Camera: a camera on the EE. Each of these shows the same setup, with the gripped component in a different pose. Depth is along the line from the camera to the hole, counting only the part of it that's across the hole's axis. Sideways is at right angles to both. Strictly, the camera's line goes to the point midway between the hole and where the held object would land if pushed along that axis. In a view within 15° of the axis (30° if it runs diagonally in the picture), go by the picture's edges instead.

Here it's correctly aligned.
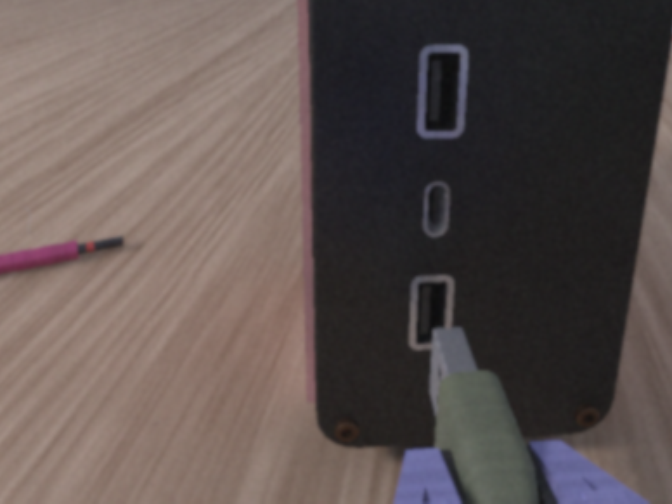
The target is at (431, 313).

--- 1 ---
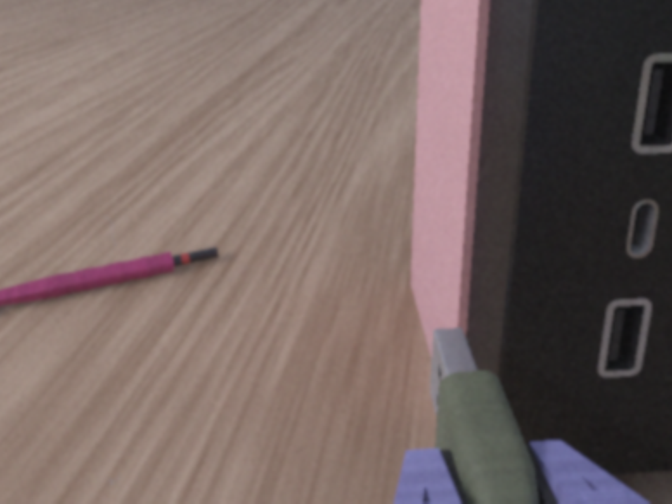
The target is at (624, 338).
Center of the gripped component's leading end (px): (445, 359)
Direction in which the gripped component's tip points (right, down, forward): [-0.08, -0.30, 0.95]
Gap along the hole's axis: 0.18 cm

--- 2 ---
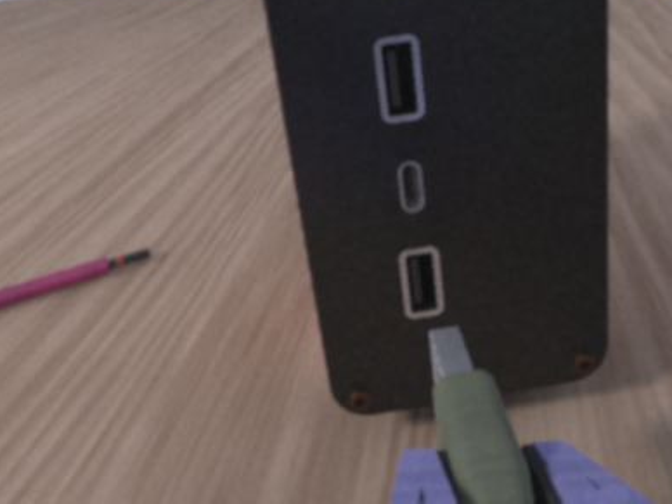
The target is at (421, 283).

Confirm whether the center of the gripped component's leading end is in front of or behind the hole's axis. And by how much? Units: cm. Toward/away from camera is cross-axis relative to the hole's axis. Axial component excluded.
In front, 0.02 cm
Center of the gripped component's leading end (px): (446, 359)
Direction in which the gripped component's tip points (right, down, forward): [-0.08, -0.30, 0.95]
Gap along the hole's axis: 1.99 cm

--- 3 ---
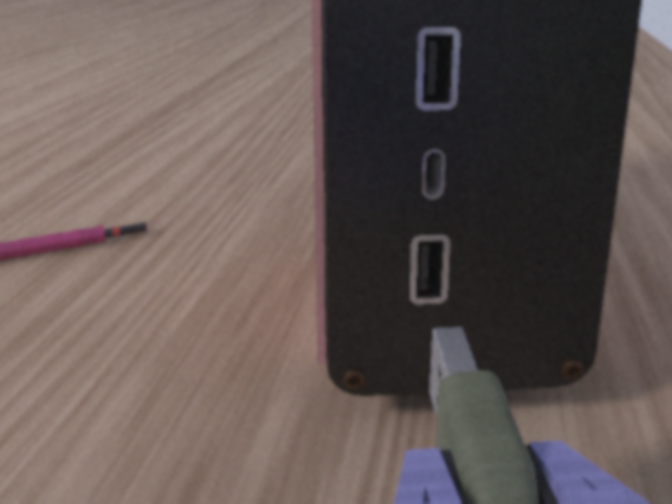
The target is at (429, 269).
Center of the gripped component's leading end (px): (445, 359)
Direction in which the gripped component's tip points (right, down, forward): [-0.08, -0.30, 0.95]
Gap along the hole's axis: 2.45 cm

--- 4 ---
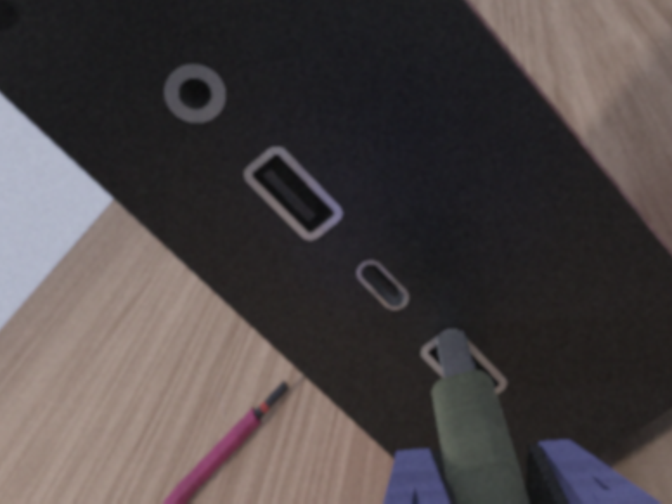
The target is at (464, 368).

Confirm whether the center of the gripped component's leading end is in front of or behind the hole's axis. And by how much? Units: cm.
In front, 0.15 cm
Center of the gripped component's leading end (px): (459, 365)
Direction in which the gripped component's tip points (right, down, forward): [0.00, -0.25, 0.97]
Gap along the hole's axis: 0.09 cm

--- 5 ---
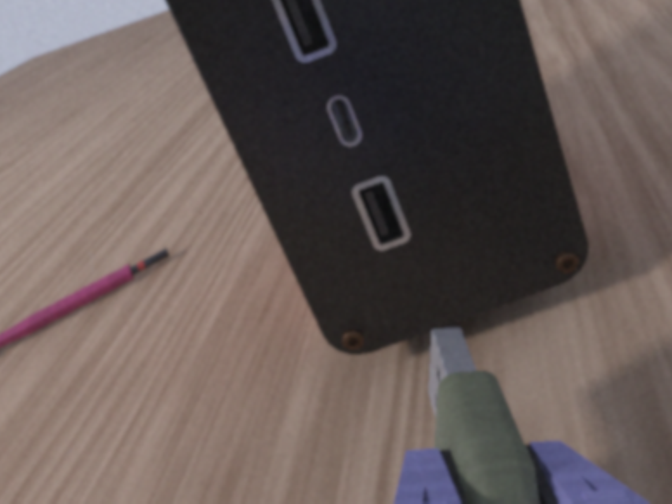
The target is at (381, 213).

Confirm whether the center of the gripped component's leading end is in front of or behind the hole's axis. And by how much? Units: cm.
Behind, 1.29 cm
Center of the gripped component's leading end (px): (444, 360)
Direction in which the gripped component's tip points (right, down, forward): [-0.09, -0.30, 0.95]
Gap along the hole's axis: 2.53 cm

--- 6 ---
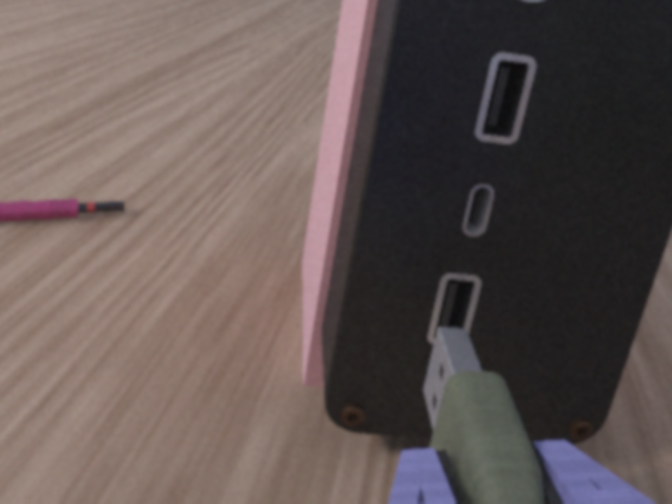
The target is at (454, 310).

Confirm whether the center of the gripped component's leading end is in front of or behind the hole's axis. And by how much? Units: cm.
In front, 0.32 cm
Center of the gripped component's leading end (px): (444, 359)
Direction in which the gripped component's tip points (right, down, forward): [-0.08, -0.30, 0.95]
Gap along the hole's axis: 1.39 cm

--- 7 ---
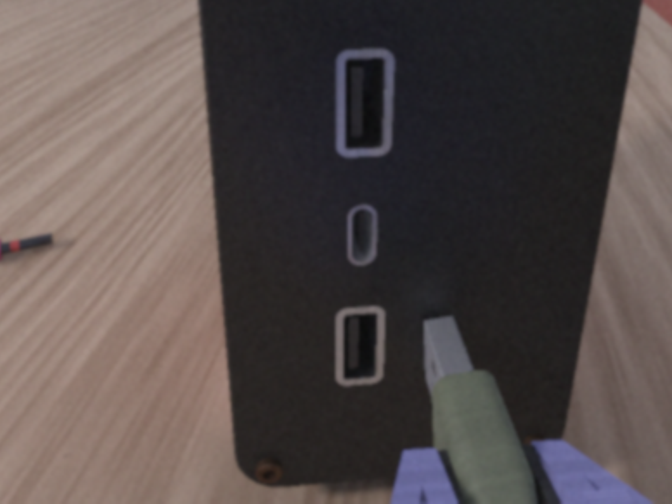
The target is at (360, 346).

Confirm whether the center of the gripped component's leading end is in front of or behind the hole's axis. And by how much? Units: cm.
Behind, 0.31 cm
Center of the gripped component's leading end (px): (439, 346)
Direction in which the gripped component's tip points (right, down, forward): [-0.14, -0.42, 0.90]
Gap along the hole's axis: 0.06 cm
